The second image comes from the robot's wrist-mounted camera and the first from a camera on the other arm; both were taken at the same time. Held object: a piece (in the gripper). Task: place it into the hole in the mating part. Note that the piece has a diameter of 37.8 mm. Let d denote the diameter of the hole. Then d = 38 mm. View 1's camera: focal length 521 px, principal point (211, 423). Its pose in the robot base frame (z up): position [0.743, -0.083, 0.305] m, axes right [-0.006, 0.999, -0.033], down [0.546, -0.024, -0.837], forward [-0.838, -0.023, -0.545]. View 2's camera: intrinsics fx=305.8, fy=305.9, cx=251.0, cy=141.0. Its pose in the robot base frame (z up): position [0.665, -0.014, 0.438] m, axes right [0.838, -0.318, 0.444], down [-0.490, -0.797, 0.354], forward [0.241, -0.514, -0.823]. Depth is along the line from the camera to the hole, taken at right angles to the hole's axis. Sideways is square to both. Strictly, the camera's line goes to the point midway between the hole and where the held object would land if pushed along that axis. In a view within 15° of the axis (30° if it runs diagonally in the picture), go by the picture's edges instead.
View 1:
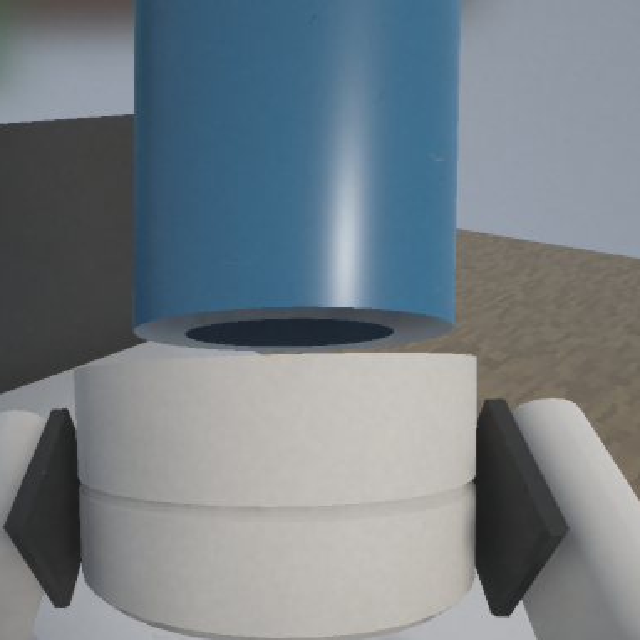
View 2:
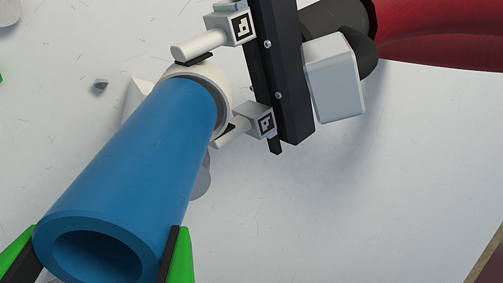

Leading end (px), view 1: (286, 335)
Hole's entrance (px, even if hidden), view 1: (266, 366)
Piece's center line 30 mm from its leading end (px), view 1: (289, 88)
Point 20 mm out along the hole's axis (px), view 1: (263, 197)
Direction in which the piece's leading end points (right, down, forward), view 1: [-0.01, 1.00, 0.03]
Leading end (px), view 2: (183, 110)
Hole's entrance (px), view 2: (189, 110)
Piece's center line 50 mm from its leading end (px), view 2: (152, 165)
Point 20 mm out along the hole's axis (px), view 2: (182, 129)
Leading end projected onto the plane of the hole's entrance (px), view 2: (184, 107)
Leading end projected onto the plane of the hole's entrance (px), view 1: (287, 366)
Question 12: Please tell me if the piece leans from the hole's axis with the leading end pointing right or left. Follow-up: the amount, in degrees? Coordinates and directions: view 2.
Right, 3°
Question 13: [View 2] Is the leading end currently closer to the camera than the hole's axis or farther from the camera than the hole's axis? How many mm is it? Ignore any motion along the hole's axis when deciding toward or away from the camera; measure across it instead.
Closer, 1 mm
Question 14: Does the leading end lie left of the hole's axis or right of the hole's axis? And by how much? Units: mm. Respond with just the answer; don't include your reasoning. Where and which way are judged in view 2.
Left, 3 mm
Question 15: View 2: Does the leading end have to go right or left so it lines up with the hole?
Right
